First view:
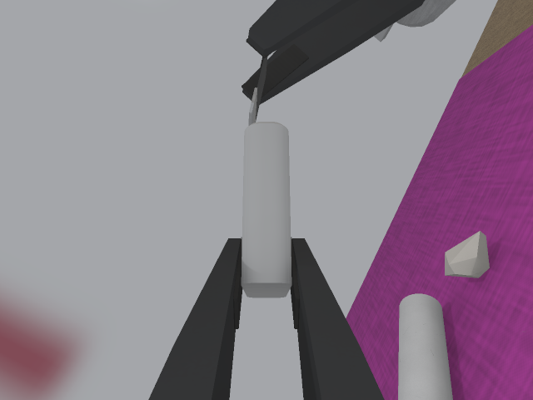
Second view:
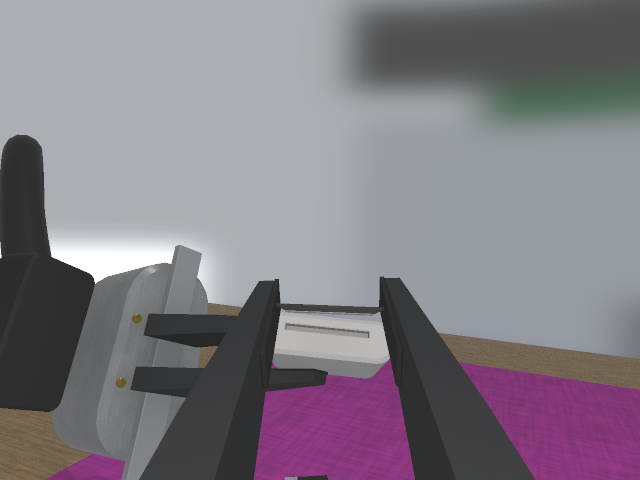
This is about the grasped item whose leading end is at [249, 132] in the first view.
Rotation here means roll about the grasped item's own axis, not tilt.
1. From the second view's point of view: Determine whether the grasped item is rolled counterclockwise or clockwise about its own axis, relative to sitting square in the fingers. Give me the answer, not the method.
Clockwise
